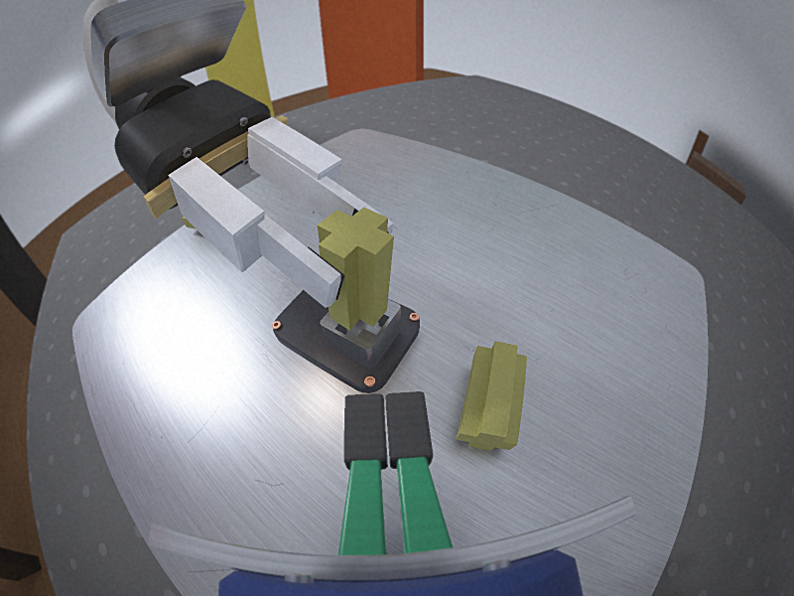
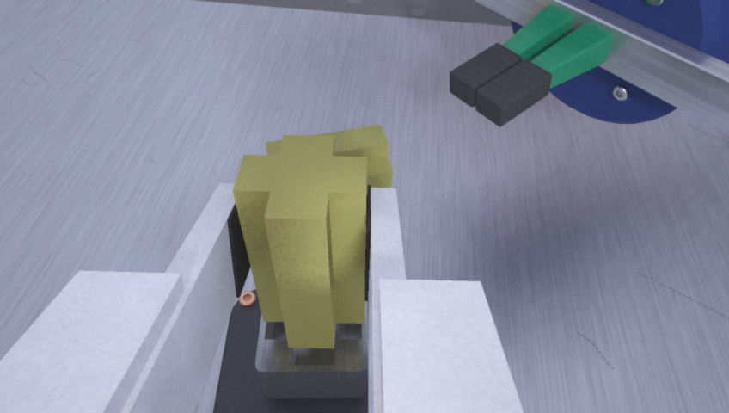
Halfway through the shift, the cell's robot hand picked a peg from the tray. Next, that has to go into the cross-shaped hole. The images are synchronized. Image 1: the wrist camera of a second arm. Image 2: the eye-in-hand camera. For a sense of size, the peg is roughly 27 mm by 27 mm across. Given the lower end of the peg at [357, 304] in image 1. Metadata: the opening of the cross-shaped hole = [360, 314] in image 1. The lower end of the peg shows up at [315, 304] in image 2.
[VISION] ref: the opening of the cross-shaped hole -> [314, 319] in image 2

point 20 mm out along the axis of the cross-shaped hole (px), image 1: [355, 288]
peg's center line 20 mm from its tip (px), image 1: [356, 277]
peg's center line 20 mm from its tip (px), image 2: [311, 257]
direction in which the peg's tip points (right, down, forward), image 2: [-0.01, 0.72, 0.69]
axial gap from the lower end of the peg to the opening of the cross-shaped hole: 8.9 mm
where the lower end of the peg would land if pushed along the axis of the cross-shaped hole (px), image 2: [317, 319]
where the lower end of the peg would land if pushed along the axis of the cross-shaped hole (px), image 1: [359, 315]
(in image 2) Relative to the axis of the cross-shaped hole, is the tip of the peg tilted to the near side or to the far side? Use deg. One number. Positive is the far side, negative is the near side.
-6
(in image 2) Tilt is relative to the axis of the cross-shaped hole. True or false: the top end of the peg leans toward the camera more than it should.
False
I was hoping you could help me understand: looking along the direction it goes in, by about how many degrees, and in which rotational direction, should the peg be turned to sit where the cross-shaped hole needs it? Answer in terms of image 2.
2° counterclockwise
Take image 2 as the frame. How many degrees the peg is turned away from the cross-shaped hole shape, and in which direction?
2° clockwise
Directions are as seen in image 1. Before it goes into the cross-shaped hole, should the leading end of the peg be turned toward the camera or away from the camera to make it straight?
toward
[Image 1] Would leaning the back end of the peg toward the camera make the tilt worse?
Yes
